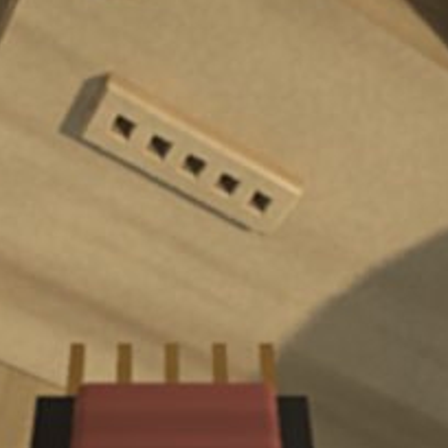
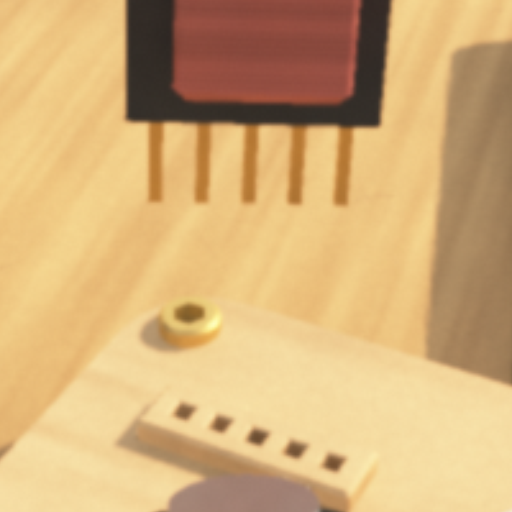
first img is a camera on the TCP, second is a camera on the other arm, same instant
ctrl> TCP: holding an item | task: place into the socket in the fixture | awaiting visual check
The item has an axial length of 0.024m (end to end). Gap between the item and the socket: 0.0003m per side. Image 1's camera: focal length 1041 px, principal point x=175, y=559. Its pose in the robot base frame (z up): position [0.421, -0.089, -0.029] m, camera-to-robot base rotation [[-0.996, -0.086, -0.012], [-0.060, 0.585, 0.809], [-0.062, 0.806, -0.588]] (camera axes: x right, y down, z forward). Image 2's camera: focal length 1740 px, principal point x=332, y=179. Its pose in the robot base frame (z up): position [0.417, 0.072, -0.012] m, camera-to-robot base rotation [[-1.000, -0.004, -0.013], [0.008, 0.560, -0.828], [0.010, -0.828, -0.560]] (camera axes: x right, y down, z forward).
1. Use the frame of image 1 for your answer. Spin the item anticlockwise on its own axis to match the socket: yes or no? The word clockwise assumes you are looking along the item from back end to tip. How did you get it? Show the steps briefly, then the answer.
Across its tip, its midline runs from x=71, y=349 to x=272, y=349
Matched to the socket, that would run from x=81, y=307 to x=256, y=387
So it's rolled about 30° anticlockwise
Answer: No
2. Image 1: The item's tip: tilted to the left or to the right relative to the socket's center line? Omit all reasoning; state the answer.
Left
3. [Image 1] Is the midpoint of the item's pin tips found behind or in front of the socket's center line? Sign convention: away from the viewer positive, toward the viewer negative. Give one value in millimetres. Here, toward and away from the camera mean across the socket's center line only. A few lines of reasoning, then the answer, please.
Image 1: tip at x=172, y=349, socket at x=192, y=166
Image 2: tip at x=248, y=200, socket at x=255, y=435
Let g be the gap along the axis, d the offset away from image 1's camera, and s the offset to the right in image 1
s ≈ -0.3 mm
In image 1 it looks 12.9 mm out along the axis: 0.55 g + 0.84 d = 12.9
In image 2 it looks 17.6 mm out along the axis: 0.74 g - 0.67 d - 0.03 s = 17.6
Solving: g = 23.7 mm, d = -0.1 mm
Answer: -0.1
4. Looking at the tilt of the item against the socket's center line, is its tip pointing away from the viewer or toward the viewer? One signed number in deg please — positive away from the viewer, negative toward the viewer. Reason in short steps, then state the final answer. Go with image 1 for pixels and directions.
If it were straight, the item would be seen about 43° from end-on
It's seen about 39° from end-on
Its back end leans 43 - 39 = 4° toward the viewer, so its tip points away from the viewer
Answer: 4
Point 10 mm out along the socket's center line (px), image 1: x=185, y=237
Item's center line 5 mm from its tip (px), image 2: x=250, y=142
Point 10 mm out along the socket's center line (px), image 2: x=254, y=342
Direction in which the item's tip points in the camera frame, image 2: [-0.07, 0.86, 0.50]
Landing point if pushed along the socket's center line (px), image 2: x=252, y=434
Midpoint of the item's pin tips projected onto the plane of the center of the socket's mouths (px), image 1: x=189, y=165
